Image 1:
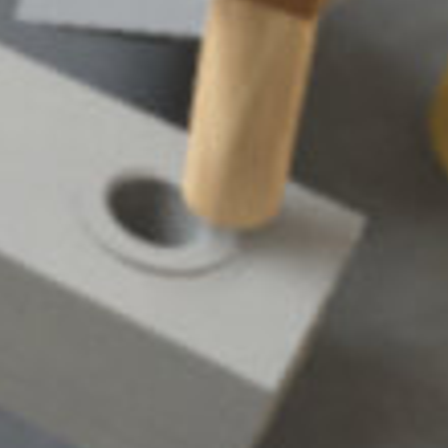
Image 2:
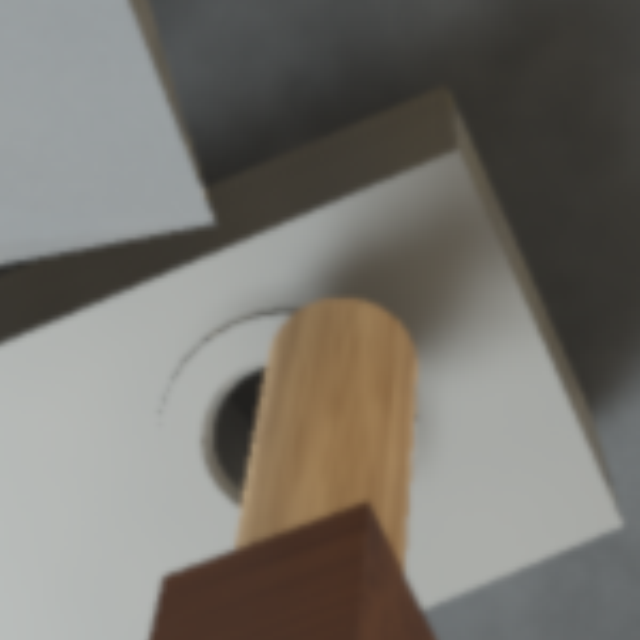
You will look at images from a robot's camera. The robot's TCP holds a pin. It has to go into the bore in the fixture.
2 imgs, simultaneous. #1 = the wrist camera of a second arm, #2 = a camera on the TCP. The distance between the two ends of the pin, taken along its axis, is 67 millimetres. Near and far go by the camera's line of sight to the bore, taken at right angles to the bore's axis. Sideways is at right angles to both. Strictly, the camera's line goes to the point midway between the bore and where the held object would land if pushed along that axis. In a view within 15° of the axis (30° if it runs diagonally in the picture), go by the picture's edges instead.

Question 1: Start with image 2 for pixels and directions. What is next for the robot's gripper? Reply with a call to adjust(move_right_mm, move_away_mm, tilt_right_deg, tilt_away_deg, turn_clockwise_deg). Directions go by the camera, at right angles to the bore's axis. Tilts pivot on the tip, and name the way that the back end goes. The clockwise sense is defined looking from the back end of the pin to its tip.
adjust(-4.3, 7.4, 3, -9, 0)
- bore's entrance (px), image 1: (159, 207)
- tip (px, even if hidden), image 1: (231, 199)
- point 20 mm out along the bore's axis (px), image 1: (201, 86)
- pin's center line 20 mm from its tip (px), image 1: (250, 82)
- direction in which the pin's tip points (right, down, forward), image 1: [0.05, 0.74, 0.67]
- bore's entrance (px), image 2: (287, 439)
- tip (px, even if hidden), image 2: (343, 358)
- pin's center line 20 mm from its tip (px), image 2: (328, 485)
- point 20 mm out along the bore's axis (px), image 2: (282, 532)
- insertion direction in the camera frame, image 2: [-0.02, -0.14, 0.99]
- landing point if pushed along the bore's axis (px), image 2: (343, 350)
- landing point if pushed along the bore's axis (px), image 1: (226, 210)

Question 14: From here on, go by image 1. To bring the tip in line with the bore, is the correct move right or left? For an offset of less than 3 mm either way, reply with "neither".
left

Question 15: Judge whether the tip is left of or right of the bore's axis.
right
